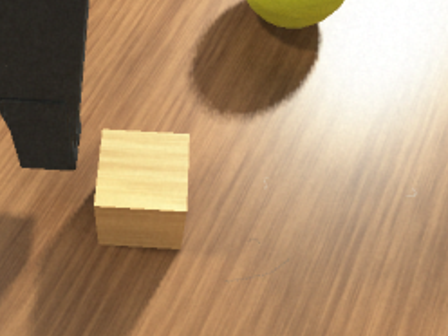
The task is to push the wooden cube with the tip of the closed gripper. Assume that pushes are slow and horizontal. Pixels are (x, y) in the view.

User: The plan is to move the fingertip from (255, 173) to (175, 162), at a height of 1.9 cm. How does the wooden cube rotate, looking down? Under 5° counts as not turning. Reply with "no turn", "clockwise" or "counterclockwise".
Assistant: counterclockwise
